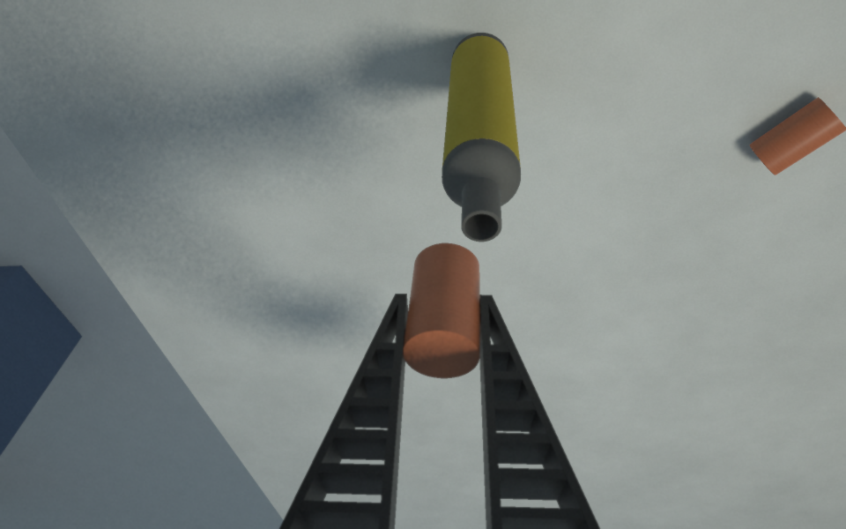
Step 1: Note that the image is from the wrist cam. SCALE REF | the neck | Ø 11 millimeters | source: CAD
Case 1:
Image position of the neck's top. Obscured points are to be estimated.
(481,227)
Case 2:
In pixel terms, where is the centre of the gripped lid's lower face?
(446,267)
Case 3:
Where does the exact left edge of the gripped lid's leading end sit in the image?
(414,266)
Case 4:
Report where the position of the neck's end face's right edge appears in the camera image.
(501,227)
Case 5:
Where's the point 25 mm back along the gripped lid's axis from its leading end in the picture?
(442,340)
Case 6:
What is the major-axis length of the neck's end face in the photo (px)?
41 px
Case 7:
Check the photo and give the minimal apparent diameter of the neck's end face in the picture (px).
31 px
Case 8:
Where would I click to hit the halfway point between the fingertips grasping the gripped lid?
(443,305)
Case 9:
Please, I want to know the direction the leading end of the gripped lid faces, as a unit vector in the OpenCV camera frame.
[0.08, -0.68, 0.73]
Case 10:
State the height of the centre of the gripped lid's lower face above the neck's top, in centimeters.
0.95 cm
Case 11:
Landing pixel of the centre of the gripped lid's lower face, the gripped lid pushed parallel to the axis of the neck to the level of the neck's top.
(448,243)
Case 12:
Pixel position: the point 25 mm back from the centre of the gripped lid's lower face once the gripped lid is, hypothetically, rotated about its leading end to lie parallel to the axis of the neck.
(442,341)
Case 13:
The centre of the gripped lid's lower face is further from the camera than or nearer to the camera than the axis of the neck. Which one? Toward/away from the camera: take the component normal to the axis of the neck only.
Further
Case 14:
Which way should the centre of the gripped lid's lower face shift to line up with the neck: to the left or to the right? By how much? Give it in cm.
Right, 0.90 cm
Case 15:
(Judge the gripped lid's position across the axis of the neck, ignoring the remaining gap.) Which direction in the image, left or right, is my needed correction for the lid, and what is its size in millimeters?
Right, 9.0 mm
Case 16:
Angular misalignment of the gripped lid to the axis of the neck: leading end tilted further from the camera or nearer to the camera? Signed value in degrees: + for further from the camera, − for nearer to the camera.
1
